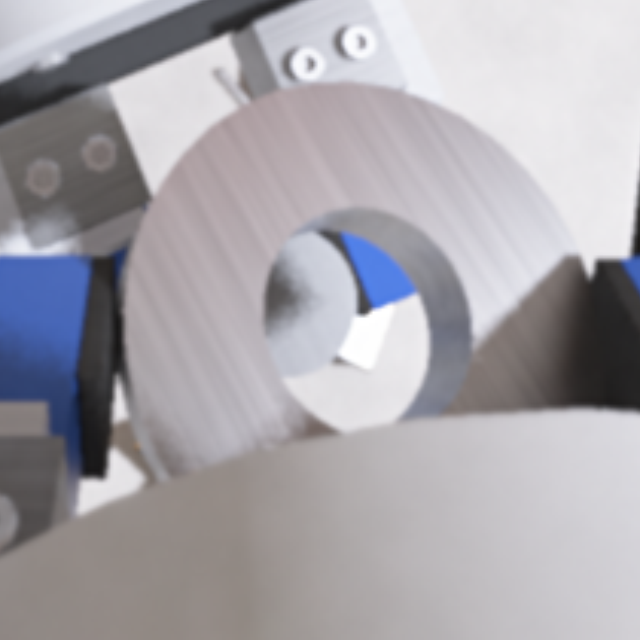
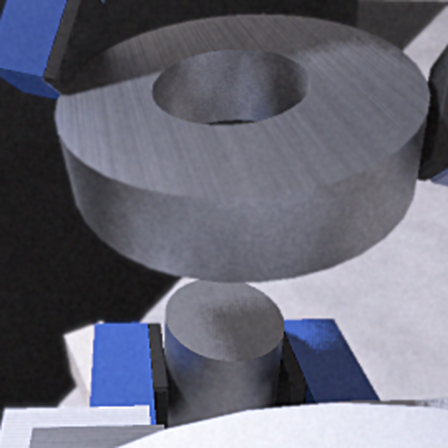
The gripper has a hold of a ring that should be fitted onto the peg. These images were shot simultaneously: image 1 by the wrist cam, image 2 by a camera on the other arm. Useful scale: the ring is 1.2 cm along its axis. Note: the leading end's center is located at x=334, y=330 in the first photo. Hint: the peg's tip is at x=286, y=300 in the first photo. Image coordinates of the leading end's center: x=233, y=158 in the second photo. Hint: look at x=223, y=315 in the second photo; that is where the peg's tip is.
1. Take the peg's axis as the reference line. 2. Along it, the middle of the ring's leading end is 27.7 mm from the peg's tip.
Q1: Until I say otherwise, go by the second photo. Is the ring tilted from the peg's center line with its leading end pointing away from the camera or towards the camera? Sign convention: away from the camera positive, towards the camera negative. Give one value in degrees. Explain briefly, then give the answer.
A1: Leading end at x=233, y=158
10 mm back along its center line: x=229, y=97
If it were straight, that would be at x=237, y=91
The difference has a component of 4.6 px towards the camera
At about 2.48 px/mm, that's 4.6 / 2.48 = 1.9 mm
Its rear end leans asin(1.9 / 10) = 11° that way, so its leading end points away from the camera
Answer: 11
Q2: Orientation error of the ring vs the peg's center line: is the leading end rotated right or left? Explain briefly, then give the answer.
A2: Leading end at x=233, y=158
10 mm back along its center line: x=229, y=97
If it were straight, that would be at x=237, y=91
The difference has a component of 7.5 px left
At about 7.63 px/mm, that's 7.5 / 7.63 = 1.0 mm
Its rear end leans asin(1.0 / 10) = 6° that way, so its leading end points right
Answer: Right
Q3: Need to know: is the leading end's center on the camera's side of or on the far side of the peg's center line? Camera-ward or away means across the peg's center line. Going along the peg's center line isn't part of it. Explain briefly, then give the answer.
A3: Leading end at x=233, y=158, peg at x=223, y=315
Gap along the axis ≈ 27.7 mm
Pushed straight on, it lands at x=223, y=312
Its miss has a component of 3.0 px away from the camera
Scale that way ≈ 4.31 px/mm
Offset = 3.0 / 4.31 = 0.7 mm
Answer: Far side
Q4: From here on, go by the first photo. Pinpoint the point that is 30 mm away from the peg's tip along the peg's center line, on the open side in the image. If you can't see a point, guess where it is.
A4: x=336, y=325
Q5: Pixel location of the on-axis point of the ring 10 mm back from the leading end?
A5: x=362, y=319
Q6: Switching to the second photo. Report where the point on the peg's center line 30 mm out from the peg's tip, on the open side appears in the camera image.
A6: x=234, y=145
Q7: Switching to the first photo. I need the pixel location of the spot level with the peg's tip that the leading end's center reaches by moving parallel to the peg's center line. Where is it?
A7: x=288, y=305
